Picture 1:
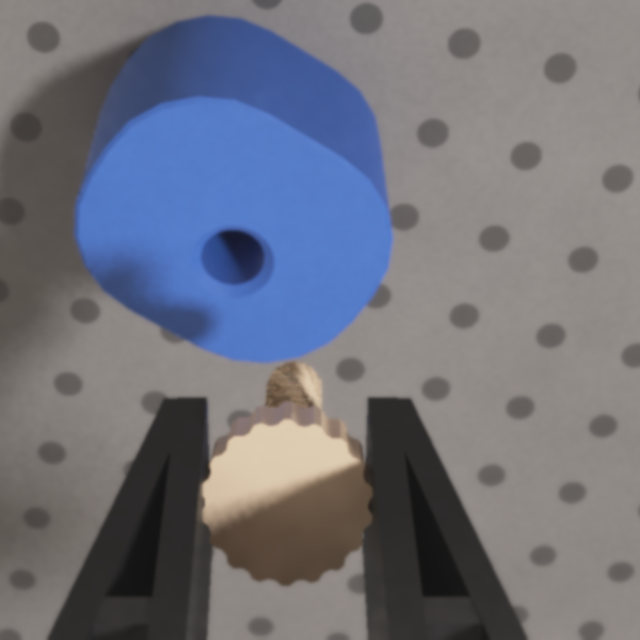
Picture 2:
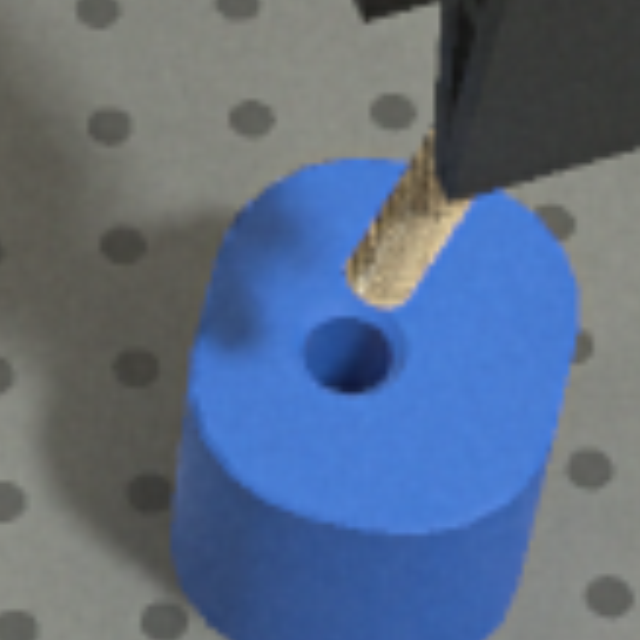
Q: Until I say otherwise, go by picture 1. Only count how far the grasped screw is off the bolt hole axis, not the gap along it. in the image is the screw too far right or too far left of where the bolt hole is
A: too far right
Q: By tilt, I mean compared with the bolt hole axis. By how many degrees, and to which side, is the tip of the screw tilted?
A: 2° to the right
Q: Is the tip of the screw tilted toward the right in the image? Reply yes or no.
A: yes
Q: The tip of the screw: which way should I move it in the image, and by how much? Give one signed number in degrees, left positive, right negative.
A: 2°
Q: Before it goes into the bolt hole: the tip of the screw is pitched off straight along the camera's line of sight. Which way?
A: Away from the lens
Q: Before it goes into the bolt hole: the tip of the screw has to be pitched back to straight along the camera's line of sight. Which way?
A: Toward the lens
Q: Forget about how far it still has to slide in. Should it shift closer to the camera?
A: Yes
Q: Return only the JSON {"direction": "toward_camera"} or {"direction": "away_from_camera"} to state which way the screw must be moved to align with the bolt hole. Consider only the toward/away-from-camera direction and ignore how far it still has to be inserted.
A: {"direction": "toward_camera"}
